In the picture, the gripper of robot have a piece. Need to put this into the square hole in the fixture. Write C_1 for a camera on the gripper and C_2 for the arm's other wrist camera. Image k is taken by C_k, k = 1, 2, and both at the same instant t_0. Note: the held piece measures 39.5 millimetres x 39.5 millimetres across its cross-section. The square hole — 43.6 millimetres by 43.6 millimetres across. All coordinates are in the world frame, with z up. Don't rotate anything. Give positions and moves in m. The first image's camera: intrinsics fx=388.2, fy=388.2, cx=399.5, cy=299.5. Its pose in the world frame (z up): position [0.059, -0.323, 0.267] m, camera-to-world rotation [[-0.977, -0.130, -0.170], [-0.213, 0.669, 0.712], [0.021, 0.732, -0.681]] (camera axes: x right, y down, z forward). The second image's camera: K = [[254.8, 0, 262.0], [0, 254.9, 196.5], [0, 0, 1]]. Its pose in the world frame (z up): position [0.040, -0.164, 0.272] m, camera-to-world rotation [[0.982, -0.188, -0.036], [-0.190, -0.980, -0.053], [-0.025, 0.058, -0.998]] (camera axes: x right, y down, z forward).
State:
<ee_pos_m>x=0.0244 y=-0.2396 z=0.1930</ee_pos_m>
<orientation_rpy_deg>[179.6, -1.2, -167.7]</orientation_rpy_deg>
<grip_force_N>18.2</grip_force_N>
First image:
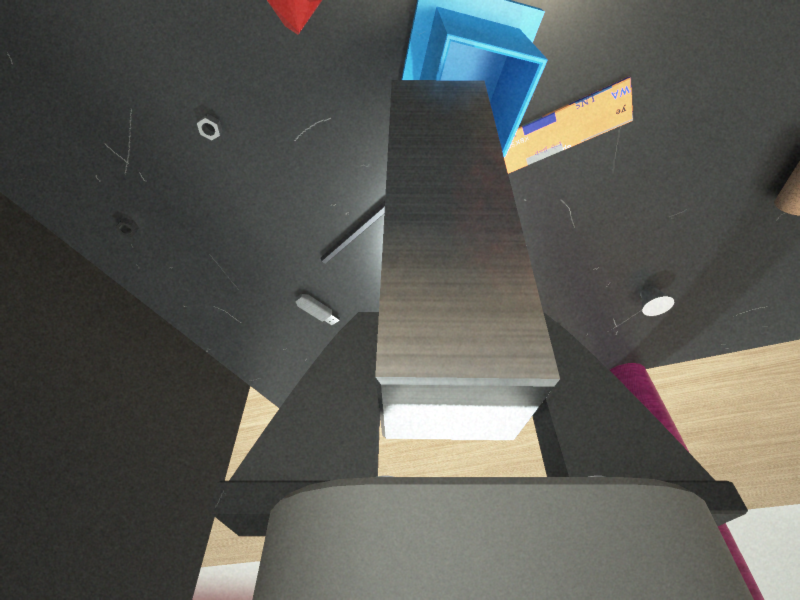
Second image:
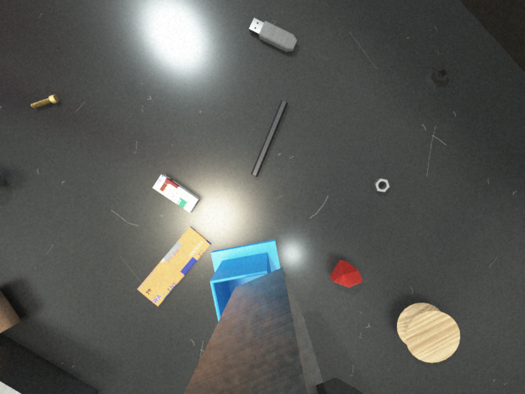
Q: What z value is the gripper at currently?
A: 0.1930
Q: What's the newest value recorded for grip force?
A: 18.2 N
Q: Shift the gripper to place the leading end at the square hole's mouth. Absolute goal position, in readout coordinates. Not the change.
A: x=0.0017 y=-0.2469 z=0.1747
